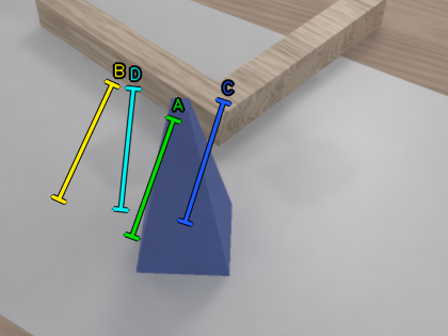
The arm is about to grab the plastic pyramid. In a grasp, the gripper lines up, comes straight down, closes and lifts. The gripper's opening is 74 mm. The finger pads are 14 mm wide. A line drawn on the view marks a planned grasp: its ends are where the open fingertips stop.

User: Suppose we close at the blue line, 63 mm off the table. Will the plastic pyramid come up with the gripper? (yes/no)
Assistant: yes
